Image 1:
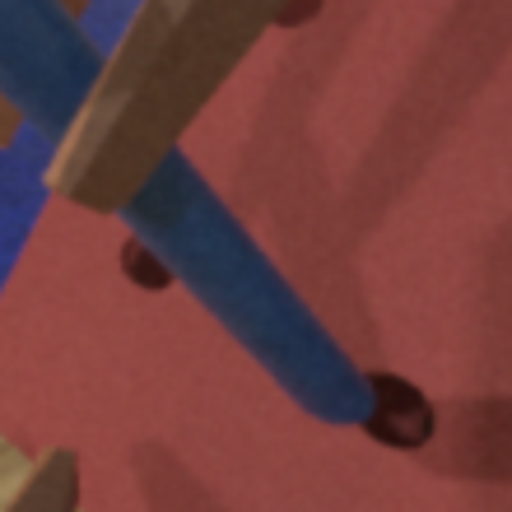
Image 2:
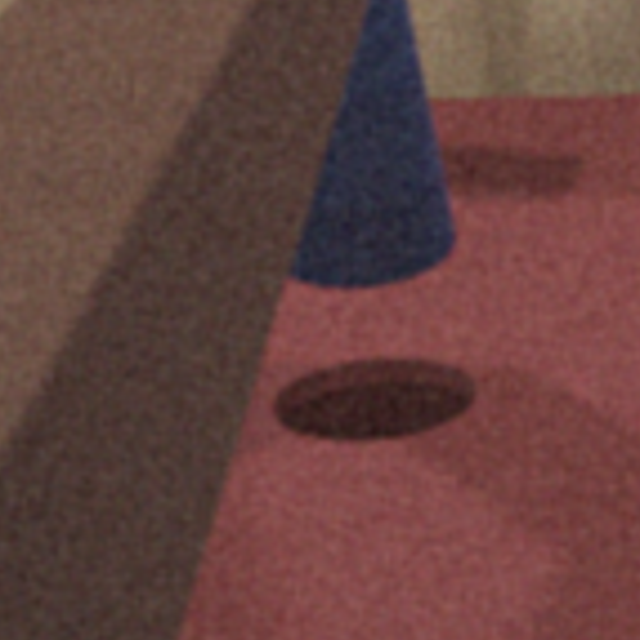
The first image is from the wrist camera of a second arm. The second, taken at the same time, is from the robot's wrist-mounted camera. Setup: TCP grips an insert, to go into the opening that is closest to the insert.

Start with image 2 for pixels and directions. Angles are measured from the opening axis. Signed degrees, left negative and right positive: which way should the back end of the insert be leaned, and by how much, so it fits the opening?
+5°
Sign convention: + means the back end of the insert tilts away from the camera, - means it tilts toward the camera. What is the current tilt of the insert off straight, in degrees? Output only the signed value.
-16
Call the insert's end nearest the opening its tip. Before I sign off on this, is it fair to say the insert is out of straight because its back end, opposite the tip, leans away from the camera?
No
